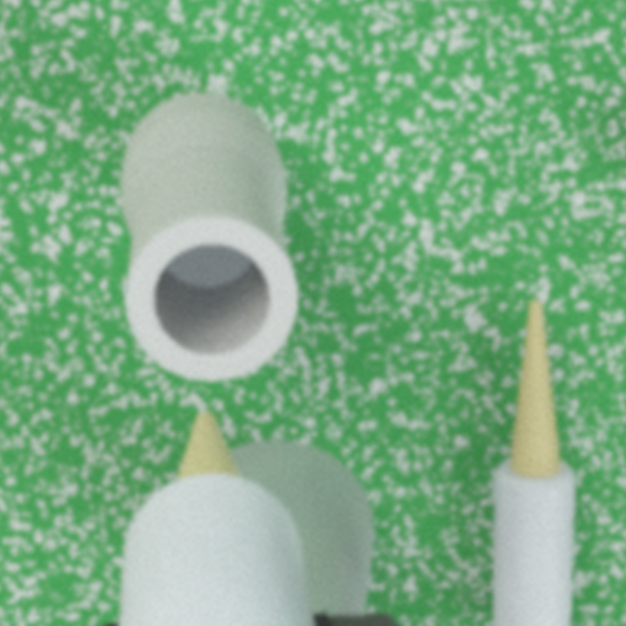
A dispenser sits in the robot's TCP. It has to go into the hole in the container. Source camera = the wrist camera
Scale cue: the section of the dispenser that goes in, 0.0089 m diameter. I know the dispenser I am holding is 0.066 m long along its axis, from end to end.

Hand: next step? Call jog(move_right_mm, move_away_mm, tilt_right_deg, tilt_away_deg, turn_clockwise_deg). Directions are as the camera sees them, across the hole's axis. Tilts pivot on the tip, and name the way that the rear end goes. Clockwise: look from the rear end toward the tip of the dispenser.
jog(1.4, -4.8, 0, 0, 0)
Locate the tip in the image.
[205, 420]
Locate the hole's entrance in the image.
[211, 299]
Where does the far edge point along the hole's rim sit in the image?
[215, 355]
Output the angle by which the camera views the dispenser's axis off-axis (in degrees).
20
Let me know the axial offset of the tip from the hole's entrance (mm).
26.7
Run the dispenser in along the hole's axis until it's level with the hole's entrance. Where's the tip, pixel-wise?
[201, 340]
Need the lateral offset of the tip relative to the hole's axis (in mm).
5.0
